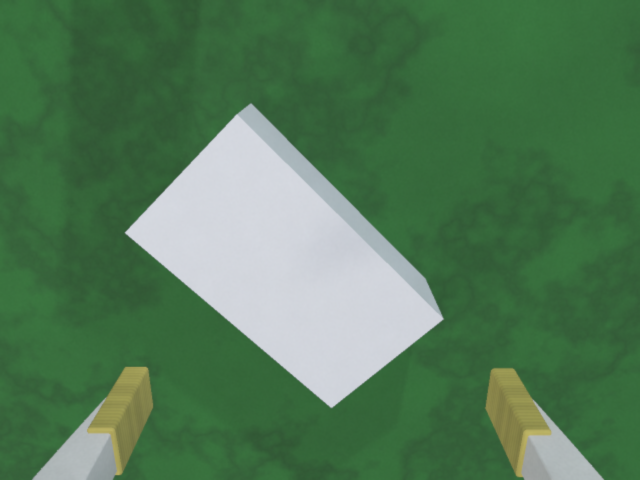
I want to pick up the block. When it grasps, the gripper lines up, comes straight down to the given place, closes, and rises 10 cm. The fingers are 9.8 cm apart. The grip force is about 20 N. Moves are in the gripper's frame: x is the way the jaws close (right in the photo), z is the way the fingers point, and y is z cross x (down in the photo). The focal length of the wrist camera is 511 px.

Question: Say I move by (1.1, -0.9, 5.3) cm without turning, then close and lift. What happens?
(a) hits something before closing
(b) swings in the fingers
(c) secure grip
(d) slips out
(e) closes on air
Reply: a

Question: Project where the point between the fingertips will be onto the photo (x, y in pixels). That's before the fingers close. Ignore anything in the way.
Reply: (348, 283)

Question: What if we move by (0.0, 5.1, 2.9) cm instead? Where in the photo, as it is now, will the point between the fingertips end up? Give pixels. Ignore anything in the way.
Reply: (319, 452)

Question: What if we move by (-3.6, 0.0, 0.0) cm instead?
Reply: (197, 387)
